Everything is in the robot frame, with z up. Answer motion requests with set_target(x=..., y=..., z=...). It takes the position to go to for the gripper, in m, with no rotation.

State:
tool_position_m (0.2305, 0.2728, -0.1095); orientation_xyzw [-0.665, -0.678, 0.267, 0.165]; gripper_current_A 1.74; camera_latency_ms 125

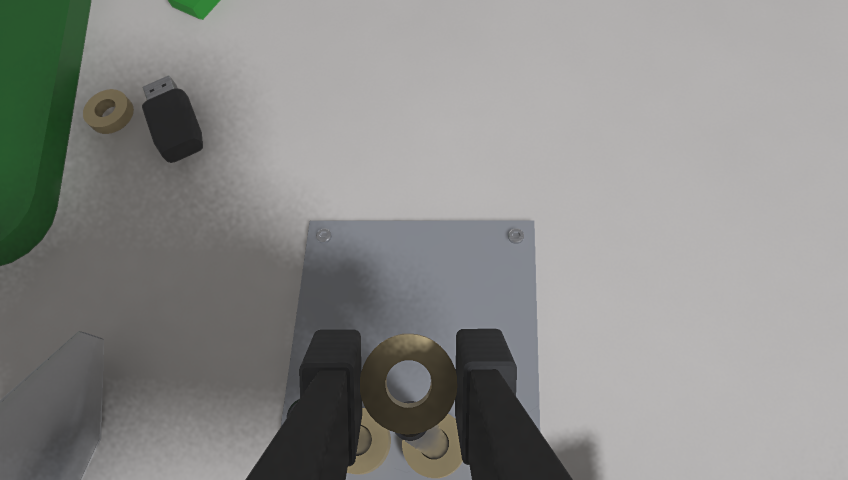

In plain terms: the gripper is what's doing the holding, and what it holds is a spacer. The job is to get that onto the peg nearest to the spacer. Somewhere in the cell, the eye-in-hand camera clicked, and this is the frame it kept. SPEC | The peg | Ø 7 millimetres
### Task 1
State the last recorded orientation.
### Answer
[-0.665, -0.678, 0.267, 0.165]
